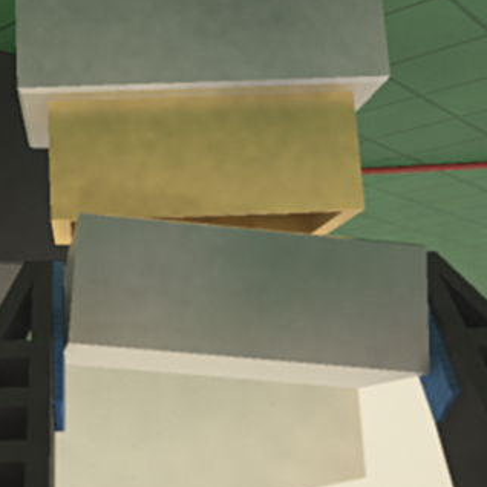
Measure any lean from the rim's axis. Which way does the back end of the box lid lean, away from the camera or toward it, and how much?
Toward the camera, 6 degrees.
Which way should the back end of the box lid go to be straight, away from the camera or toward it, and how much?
Away from the camera, 6 degrees.
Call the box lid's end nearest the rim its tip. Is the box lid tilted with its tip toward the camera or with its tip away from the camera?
It's tilted 6° with its tip away from the camera.
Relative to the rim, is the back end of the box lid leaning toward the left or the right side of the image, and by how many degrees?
Toward the left side, 6 degrees
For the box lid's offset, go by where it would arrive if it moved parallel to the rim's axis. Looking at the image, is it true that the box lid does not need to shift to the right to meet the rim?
Yes
